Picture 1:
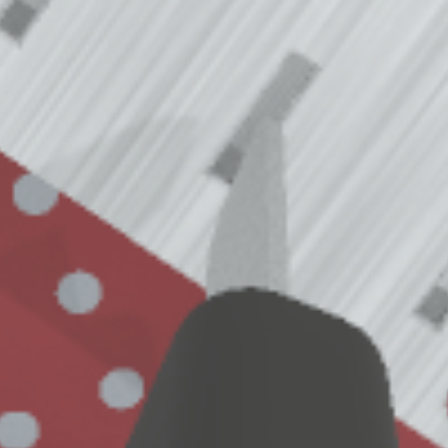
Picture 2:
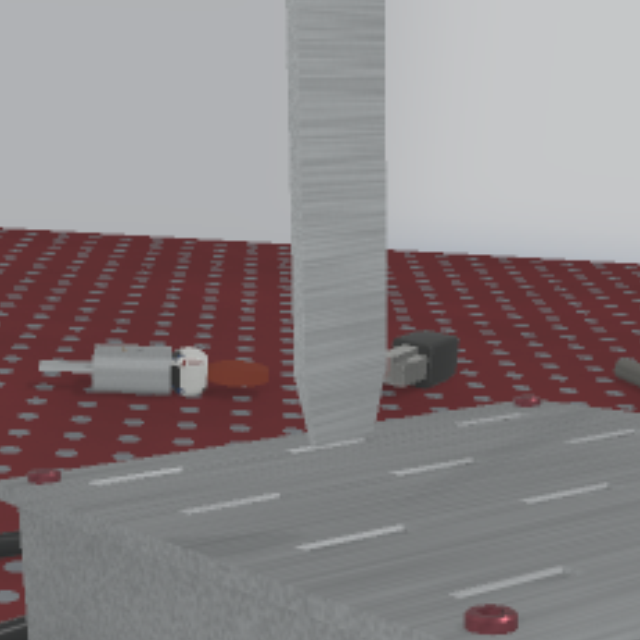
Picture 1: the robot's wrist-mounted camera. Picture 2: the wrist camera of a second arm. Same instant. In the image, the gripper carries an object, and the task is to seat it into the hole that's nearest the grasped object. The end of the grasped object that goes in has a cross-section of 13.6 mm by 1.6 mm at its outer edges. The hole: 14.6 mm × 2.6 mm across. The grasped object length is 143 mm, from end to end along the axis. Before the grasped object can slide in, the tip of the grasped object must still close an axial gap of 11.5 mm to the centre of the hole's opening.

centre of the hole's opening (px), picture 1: (261, 121)
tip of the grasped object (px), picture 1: (245, 163)
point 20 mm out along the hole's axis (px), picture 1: (254, 166)
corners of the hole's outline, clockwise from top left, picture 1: (293, 54), (314, 69), (230, 187), (208, 172)
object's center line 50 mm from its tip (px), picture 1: (242, 344)
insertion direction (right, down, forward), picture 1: [-0.02, -0.21, 0.98]
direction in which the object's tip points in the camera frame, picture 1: [-0.05, -0.25, 0.97]
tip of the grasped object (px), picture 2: (342, 439)
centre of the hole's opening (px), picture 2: (359, 537)
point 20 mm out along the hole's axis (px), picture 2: (354, 361)
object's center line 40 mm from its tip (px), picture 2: (337, 63)
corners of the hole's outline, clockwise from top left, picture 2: (300, 546), (402, 525), (417, 529), (314, 550)
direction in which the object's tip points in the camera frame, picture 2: [0.03, 0.97, 0.24]
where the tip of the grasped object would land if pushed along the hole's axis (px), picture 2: (346, 540)
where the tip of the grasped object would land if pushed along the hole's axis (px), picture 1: (250, 137)
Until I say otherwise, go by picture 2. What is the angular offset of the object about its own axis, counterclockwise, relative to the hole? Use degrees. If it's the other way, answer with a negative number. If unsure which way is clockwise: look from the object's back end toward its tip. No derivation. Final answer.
12
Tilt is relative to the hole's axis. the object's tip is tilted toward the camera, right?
no
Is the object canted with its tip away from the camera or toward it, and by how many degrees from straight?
Tip away from the camera, 3°
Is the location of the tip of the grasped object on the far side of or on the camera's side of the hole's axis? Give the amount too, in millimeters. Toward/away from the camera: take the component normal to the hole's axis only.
camera's side, 1 mm
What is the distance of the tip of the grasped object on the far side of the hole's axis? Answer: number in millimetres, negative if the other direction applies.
-1
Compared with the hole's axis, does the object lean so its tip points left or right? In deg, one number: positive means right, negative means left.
-1
